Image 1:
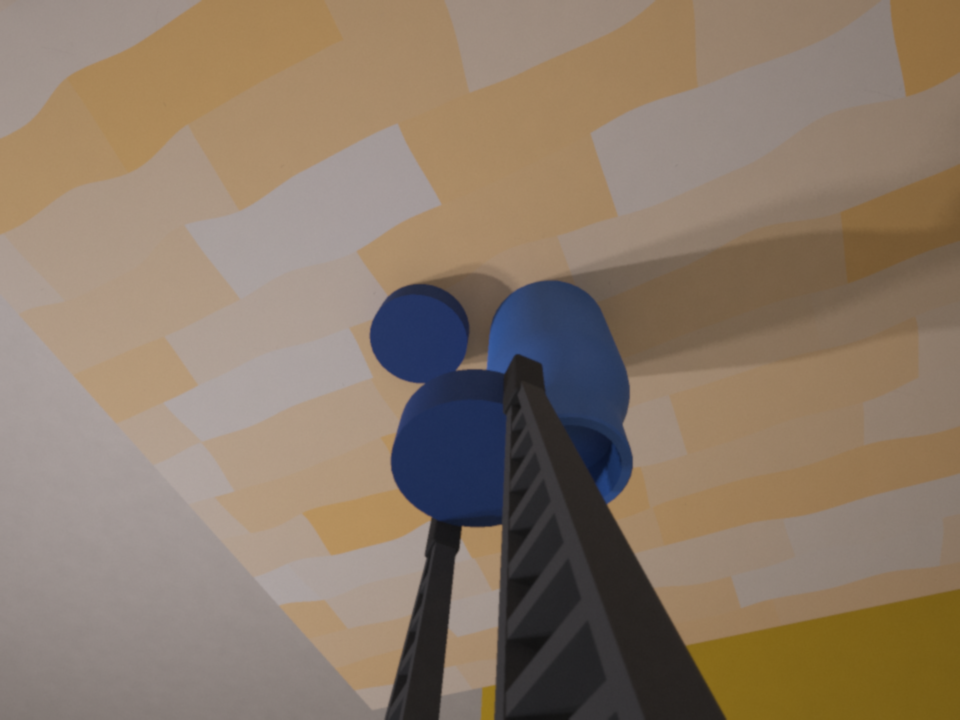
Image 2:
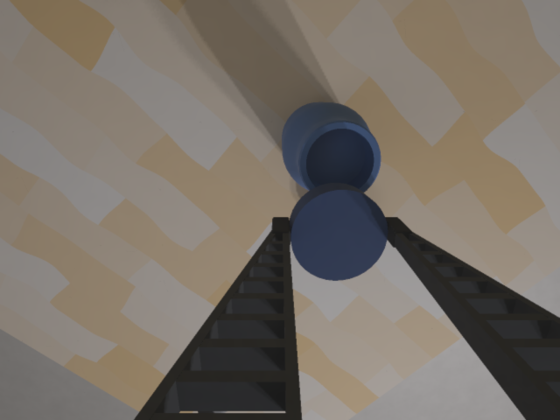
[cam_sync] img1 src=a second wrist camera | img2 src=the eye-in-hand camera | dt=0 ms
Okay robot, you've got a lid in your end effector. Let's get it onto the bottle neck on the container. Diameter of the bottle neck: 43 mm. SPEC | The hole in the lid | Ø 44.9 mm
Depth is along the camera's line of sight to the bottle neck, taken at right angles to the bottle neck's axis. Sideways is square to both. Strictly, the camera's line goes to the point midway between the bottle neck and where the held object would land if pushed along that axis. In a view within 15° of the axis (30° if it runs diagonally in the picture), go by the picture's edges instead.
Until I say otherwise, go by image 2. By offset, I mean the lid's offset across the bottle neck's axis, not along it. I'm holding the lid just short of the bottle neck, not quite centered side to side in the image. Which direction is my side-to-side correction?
Rightward.
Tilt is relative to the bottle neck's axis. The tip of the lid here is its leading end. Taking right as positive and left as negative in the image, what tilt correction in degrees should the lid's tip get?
3.0°
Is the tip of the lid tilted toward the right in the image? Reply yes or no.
no
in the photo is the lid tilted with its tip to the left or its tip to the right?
left
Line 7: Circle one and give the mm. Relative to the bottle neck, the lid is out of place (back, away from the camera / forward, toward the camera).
Back, away from the camera, 27.4 mm
